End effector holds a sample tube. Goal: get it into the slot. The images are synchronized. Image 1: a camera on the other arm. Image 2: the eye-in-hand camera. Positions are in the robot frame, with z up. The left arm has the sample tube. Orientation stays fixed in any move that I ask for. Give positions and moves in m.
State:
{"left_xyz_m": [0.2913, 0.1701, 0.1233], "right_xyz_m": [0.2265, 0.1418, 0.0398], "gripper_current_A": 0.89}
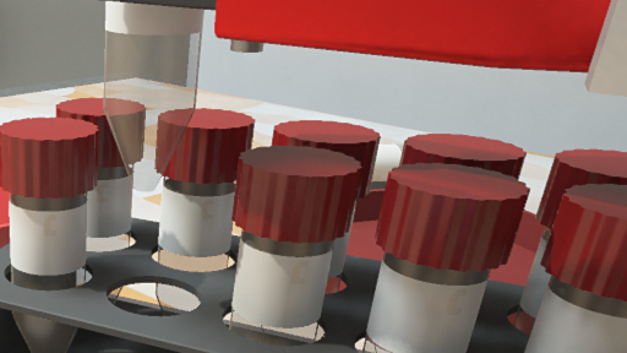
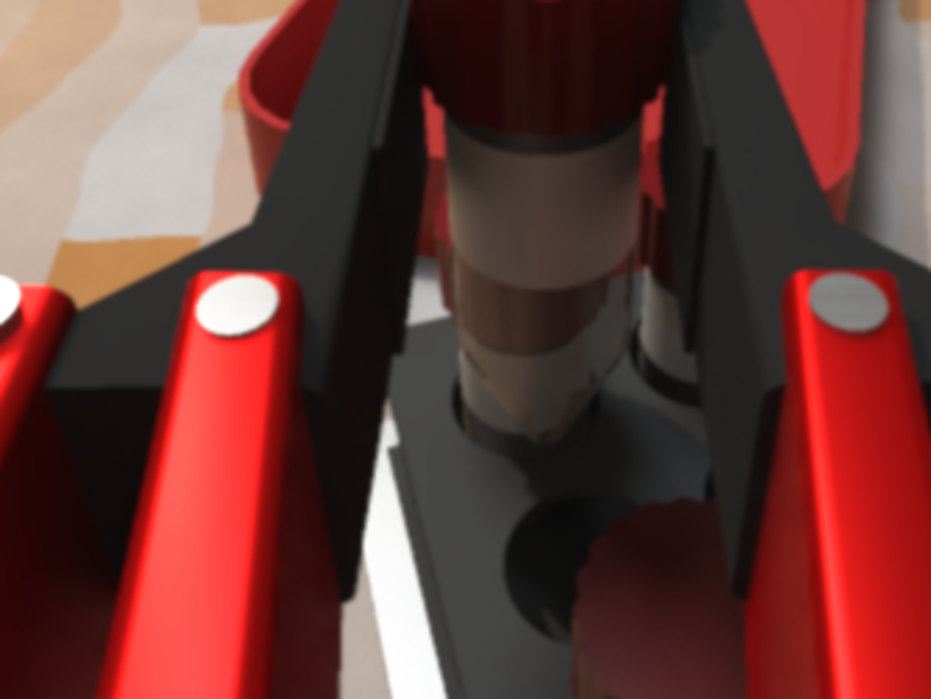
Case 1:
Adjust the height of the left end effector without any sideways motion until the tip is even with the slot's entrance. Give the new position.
[0.2913, 0.1701, 0.0946]
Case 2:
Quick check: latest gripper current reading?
0.89 A
